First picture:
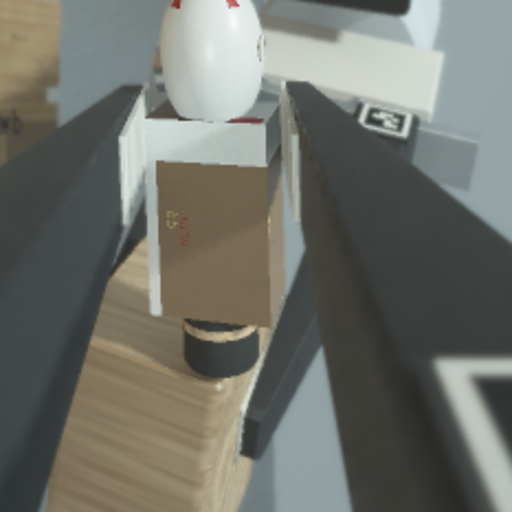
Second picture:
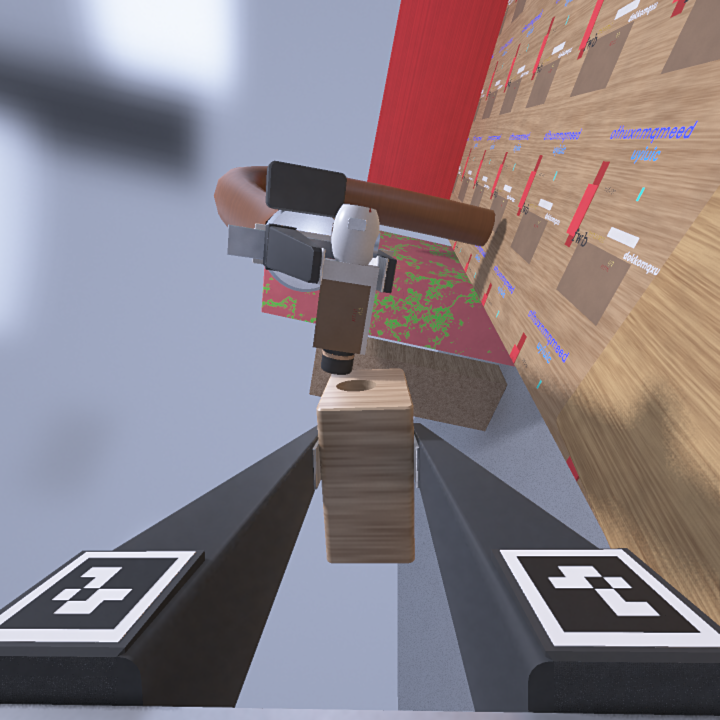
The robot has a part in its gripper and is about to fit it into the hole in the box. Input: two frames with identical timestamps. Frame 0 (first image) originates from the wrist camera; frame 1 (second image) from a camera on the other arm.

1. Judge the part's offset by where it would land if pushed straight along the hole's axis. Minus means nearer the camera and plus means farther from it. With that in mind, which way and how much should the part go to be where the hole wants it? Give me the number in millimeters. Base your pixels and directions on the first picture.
+20.8 mm
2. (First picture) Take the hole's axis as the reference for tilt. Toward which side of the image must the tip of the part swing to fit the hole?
Left
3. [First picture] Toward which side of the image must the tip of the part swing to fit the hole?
Left
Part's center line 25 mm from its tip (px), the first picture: (217, 224)
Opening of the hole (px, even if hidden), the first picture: (204, 294)
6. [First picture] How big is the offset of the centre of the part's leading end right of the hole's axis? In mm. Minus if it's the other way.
5.2
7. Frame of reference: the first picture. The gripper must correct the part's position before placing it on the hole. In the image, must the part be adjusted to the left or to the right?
To the left
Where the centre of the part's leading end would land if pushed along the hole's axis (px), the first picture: (220, 365)
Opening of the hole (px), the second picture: (356, 385)
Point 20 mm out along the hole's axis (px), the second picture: (354, 334)
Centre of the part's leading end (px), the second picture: (336, 369)
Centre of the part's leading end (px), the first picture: (221, 357)
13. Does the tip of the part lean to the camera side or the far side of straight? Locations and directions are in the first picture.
It leans to the camera side, by 6°.
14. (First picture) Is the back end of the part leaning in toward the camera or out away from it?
away
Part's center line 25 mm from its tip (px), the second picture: (344, 313)
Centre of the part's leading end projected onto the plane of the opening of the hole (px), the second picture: (336, 373)
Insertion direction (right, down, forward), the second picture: [0.04, 0.97, 0.22]
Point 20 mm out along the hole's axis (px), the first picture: (217, 206)
